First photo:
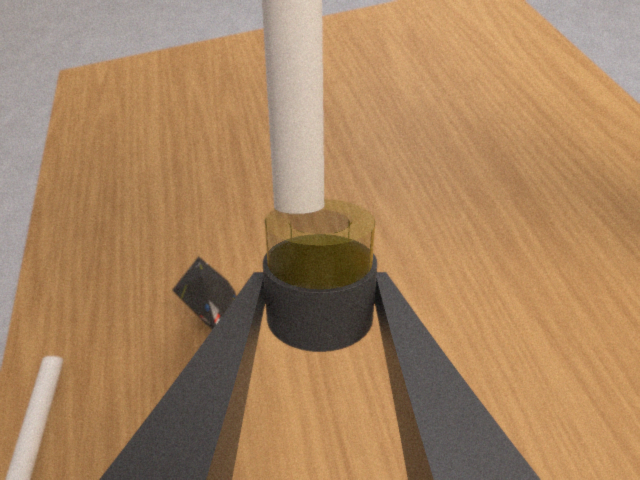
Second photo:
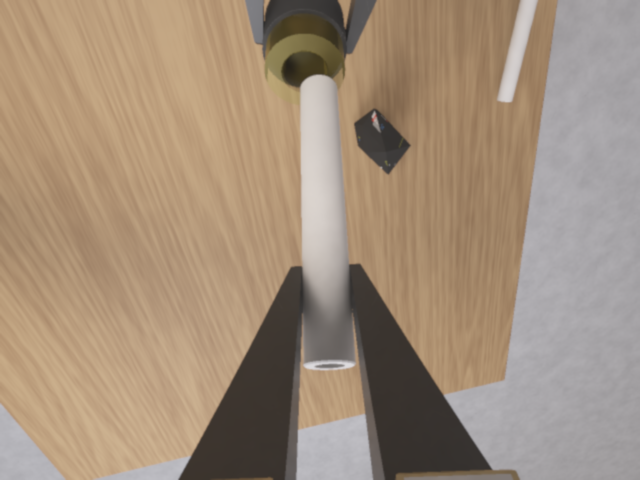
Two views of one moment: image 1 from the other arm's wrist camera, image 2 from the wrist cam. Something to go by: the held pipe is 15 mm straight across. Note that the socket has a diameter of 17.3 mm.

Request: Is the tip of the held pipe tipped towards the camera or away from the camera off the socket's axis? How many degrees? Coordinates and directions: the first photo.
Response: 6° towards
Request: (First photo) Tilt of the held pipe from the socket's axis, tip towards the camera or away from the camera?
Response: towards
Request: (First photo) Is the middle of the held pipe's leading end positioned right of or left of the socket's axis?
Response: left
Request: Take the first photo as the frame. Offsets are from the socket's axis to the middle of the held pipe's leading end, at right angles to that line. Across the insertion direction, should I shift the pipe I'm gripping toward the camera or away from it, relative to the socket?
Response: I should shift it toward the camera.
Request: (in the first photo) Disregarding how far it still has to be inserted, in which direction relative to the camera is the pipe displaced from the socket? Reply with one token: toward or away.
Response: away
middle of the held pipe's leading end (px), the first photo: (299, 205)
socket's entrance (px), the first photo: (319, 219)
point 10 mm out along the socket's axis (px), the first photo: (320, 186)
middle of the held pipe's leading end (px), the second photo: (318, 90)
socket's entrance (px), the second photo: (305, 72)
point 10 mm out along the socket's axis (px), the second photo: (305, 89)
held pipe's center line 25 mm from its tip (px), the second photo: (320, 138)
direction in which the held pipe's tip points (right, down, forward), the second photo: [-0.03, -0.90, 0.44]
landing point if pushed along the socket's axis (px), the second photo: (318, 87)
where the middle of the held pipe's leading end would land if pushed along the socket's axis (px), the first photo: (299, 210)
